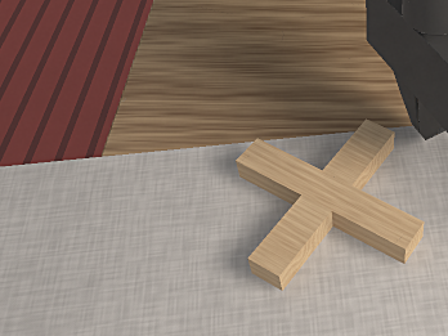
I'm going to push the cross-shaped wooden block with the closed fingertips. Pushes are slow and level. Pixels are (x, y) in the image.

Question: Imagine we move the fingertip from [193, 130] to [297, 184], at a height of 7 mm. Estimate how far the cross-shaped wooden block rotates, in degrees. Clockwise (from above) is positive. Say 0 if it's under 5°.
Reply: 0
